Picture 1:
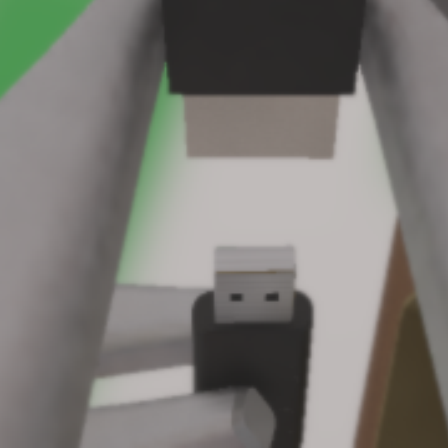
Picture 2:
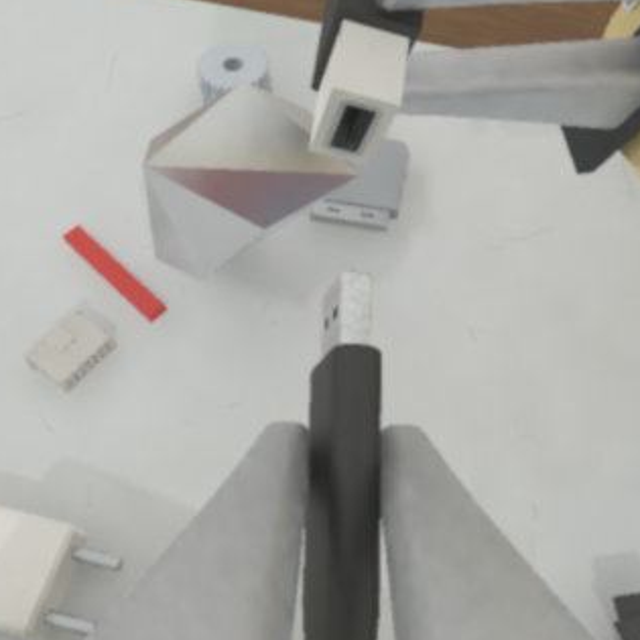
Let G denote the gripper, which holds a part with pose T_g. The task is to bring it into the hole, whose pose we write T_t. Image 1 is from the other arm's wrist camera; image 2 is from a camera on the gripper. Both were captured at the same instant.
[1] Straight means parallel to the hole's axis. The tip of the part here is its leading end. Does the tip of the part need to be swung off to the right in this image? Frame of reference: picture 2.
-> Yes.
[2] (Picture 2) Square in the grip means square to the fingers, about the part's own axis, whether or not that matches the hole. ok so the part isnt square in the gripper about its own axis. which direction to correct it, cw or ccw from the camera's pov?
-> ccw
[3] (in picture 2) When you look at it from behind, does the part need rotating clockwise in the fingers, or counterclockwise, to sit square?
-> counterclockwise
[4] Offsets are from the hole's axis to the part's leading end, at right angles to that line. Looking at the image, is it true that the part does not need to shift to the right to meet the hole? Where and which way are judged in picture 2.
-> Yes
